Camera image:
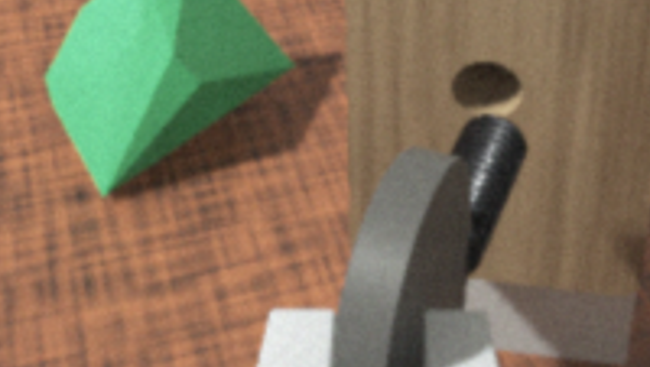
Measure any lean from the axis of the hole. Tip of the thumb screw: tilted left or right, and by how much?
Right by 12°
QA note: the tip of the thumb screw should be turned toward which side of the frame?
Left
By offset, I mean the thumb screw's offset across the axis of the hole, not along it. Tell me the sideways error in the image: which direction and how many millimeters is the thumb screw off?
Right, 2 mm
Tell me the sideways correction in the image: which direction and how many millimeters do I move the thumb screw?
Left, 2 mm
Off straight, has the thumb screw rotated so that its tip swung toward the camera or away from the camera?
Away from the camera
